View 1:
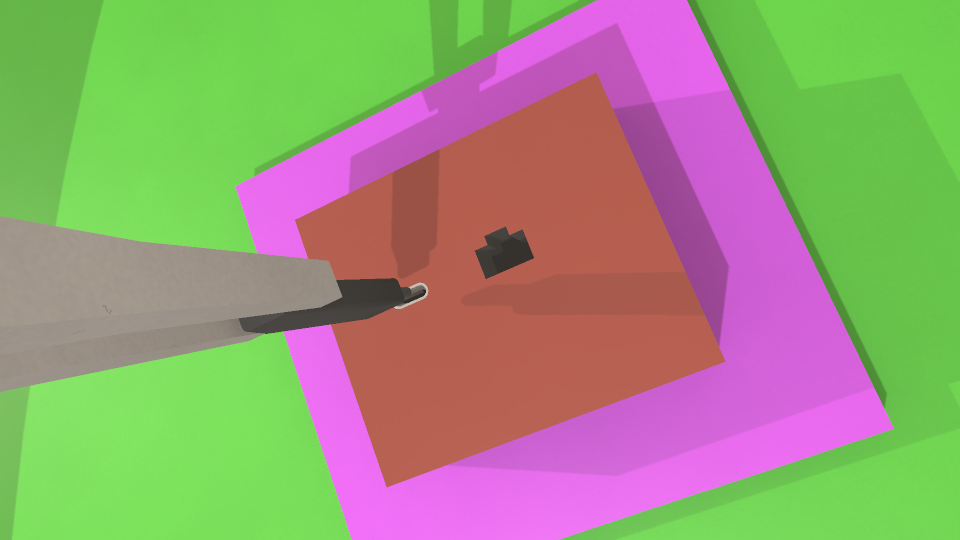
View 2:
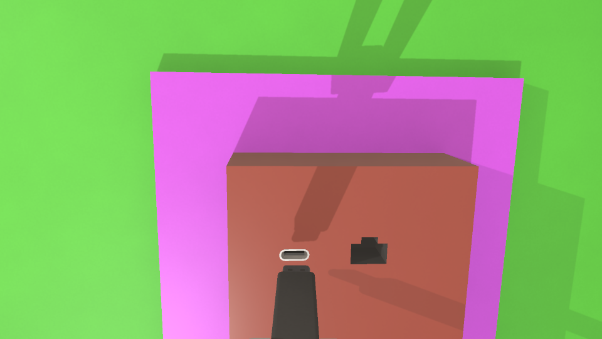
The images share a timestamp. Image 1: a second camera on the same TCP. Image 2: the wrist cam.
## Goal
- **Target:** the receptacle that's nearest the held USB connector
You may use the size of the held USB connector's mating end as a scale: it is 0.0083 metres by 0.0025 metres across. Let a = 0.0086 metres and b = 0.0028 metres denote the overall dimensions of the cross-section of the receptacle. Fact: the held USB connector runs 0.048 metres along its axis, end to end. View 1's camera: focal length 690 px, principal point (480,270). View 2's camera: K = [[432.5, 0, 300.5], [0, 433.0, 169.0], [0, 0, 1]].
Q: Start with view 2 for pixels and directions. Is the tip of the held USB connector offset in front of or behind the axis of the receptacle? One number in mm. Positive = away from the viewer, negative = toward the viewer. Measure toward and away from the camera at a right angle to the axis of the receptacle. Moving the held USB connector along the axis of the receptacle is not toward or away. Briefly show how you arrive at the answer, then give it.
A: View 2: leading end at (296,268), receptacle at (294,255)
View 1: leading end at (395,297), receptacle at (409,295)
Let g be the gap along the axis, d the offset away from view 2's camera, and s the offset to the right in view 2
s ≈ -0.1 mm
In view 2 it looks 4.1 mm out along the axis: 0.38 g + 0.92 d = 4.1
In view 1 it looks 3.0 mm out along the axis: 0.37 g - 0.57 d - 0.73 s = 3.0
Solving: g = 9.0 mm, d = 0.7 mm
Answer: 0.7

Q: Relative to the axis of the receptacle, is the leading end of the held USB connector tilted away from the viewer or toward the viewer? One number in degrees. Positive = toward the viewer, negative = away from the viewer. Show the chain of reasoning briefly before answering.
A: Leading end at (296,268)
30 mm back along its center line: (295,327)
If it were straight, that would be at (304,321)
The difference has a component of 4.9 px away from the viewer
At about 3.84 px/mm, that's 4.9 / 3.84 = 1.3 mm
Its back end leans asin(1.3 / 30) = 2° that way, so its leading end points toward the viewer
Answer: 2
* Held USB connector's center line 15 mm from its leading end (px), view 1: (363,300)
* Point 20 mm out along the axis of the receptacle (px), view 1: (373,292)
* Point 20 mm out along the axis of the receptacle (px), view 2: (298,282)
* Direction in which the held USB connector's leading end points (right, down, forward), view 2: [0.00, -0.24, 0.97]
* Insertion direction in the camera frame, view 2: [-0.08, -0.19, 0.98]
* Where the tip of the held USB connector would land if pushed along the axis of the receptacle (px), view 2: (294,257)
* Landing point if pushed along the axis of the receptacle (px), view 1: (410,298)
